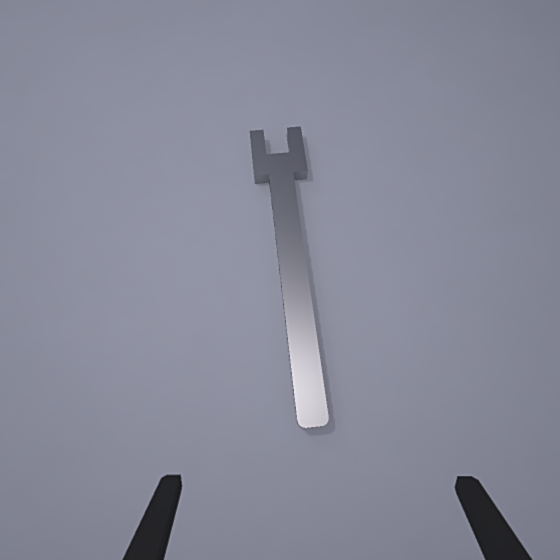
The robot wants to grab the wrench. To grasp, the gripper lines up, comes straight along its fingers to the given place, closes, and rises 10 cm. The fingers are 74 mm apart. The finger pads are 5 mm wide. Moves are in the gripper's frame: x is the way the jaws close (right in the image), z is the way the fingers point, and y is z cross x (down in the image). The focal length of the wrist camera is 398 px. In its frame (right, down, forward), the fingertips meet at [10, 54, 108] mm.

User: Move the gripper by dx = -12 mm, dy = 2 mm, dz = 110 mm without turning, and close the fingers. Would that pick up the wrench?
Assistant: No.

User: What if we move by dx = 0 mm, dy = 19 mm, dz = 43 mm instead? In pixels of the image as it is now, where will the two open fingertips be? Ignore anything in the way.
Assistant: [212, 420] and [403, 421]

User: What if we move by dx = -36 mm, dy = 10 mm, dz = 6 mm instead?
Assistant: [67, 485] and [318, 487]

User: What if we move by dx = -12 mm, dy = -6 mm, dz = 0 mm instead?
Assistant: [135, 463] and [415, 464]

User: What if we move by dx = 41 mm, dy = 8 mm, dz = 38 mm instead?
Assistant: [320, 407] and [524, 408]
